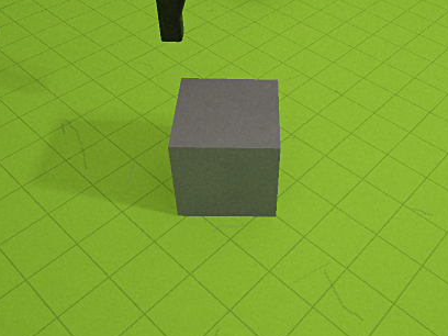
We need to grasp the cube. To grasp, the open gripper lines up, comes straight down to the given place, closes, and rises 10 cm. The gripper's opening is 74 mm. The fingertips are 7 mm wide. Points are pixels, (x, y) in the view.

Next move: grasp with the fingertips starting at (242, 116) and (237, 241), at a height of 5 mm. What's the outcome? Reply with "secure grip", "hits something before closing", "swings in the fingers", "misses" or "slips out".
secure grip
